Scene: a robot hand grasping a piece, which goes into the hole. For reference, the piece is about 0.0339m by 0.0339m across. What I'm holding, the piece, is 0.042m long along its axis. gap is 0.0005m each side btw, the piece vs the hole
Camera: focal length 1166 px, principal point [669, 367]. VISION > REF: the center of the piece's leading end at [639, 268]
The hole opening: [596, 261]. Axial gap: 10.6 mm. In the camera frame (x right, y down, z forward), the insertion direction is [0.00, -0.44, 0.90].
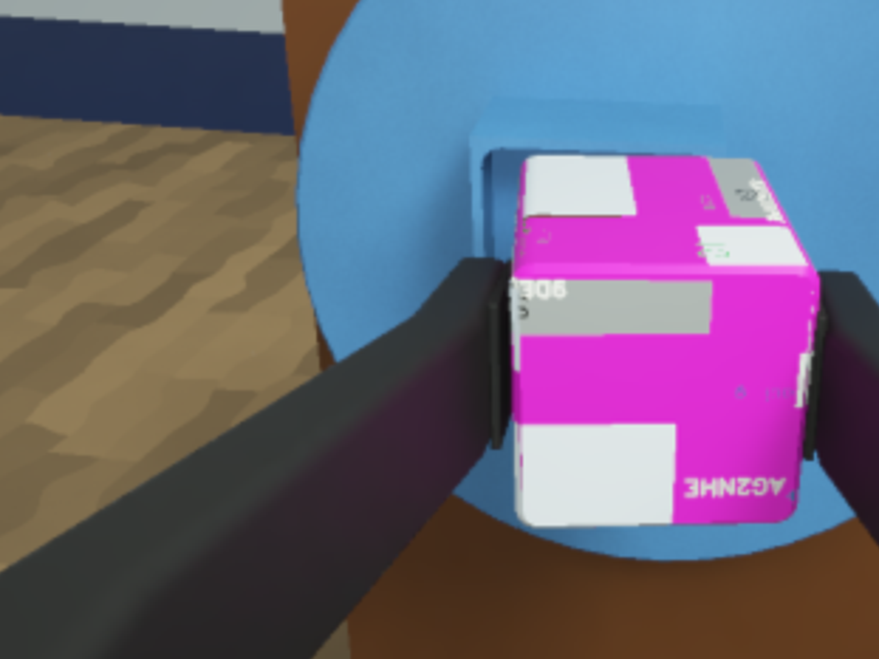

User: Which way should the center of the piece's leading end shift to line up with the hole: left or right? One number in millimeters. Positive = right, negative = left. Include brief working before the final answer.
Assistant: Leading end at [639, 268], hole at [596, 261]
Gap along the axis ≈ 10.6 mm
Pushed straight in, it lands at [640, 243]
Its miss has a component of 41.5 px right
Scale that way ≈ 6.5 px/mm
Offset = 41.5 / 6.5 = 6.4 mm
=> -6.4

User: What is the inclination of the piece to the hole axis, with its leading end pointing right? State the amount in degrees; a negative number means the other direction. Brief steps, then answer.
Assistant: Leading end at [639, 268]
30 mm back along its center line: [655, 360]
If it were straight, that would be at [632, 358]
The difference has a component of 22.8 px right
At about 8.17 px/mm, that's 22.8 / 8.17 = 2.8 mm
Its rear end leans asin(2.8 / 30) = 5° that way, so its leading end points left
=> -5

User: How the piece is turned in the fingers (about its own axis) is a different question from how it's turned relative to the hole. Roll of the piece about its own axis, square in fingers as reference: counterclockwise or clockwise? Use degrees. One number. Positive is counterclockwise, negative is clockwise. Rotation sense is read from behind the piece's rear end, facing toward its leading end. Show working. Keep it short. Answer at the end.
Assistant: Across its leading end, its midline runs from [528, 268] to [747, 268]
Square in the fingers, that would run from [528, 268] to [747, 268]
So it's rolled about 0°
=> 0

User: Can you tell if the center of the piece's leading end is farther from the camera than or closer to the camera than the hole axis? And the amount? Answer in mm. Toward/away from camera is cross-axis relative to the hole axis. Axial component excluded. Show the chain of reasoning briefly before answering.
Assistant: Leading end at [639, 268], hole at [596, 261]
Gap along the axis ≈ 10.6 mm
Pushed straight in, it lands at [640, 243]
Its miss has a component of 23.3 px closer to the camera
Scale that way ≈ 6.1 px/mm
Offset = 23.3 / 6.1 = 3.8 mm
=> closer, 3.8 mm

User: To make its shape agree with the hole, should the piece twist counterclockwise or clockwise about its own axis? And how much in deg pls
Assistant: 0°
